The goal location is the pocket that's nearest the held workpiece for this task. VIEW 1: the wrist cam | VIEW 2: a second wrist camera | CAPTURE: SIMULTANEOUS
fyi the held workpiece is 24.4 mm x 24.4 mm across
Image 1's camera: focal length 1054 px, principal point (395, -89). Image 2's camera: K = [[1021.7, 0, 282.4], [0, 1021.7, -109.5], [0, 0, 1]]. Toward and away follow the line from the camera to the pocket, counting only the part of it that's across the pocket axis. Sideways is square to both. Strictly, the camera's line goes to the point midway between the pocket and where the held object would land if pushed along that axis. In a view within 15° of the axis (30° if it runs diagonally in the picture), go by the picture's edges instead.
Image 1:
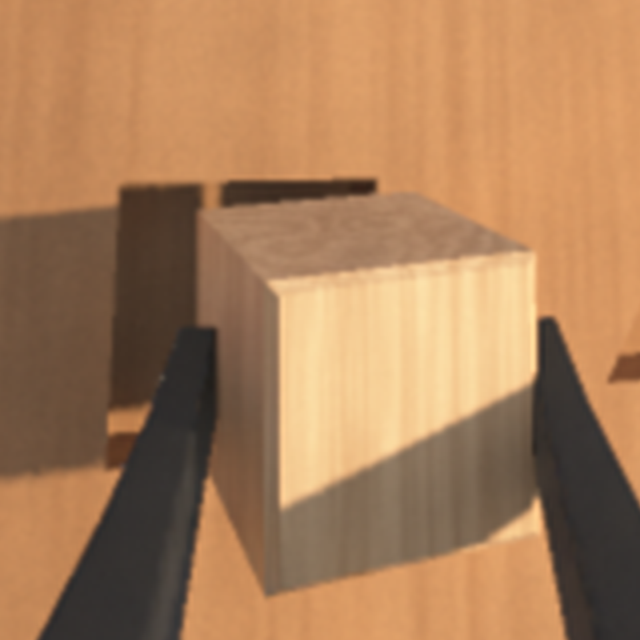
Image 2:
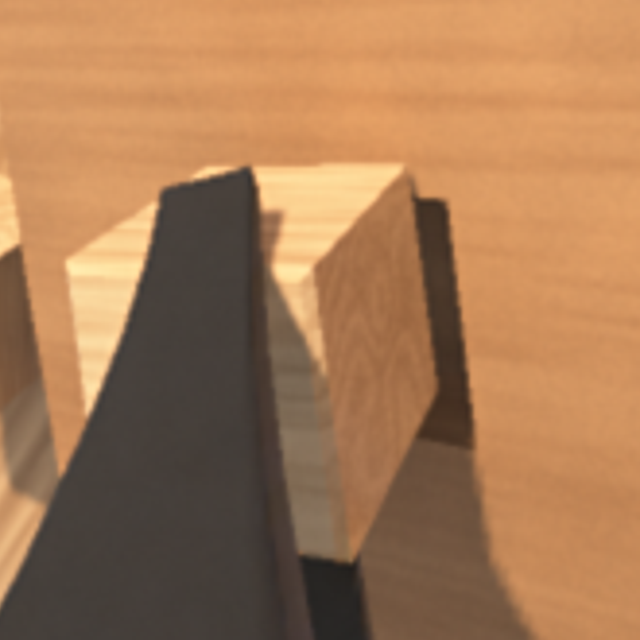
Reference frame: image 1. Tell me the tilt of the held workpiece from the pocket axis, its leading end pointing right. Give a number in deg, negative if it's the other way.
-6

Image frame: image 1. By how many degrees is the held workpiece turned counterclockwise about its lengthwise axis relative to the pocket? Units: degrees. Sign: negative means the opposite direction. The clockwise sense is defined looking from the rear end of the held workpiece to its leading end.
3

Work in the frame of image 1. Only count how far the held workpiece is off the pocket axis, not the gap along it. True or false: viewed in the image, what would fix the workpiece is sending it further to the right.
False

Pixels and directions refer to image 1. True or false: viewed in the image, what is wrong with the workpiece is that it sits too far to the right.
True

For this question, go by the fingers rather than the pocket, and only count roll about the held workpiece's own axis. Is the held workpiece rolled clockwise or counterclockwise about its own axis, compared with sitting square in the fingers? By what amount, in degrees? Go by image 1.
clockwise, 1°

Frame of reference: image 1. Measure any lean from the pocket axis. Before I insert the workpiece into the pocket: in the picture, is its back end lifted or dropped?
Dropped

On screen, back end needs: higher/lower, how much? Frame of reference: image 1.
Higher, 6°

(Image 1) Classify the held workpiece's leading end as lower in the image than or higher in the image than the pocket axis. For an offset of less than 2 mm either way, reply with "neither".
neither

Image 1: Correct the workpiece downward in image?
Yes
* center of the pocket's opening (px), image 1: (249, 316)
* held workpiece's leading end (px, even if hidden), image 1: (308, 312)
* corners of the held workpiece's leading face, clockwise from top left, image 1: (205, 216), (403, 198), (404, 402), (204, 435)
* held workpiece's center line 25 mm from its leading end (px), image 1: (390, 396)
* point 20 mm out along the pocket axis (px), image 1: (280, 358)
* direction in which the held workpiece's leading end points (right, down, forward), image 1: [-0.36, 0.06, 0.93]
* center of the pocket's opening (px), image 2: (342, 308)
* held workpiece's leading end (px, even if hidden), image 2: (319, 270)
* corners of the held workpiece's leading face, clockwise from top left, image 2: (217, 173), (402, 170), (429, 376), (243, 363)
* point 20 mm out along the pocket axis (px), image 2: (256, 412)
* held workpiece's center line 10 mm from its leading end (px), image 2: (285, 309)
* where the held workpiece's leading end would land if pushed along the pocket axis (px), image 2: (330, 258)
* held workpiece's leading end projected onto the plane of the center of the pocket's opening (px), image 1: (303, 307)
